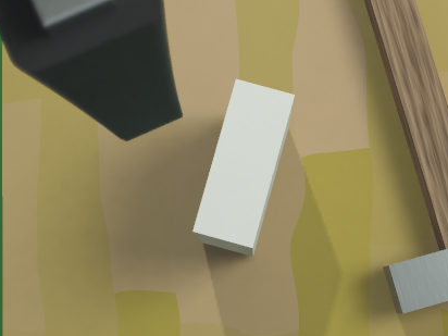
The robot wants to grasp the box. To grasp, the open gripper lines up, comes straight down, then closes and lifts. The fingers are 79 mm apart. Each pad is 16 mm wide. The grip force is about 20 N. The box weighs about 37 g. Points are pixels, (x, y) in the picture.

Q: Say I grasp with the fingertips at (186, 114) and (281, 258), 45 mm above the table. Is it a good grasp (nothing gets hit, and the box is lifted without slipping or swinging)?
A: Yes.
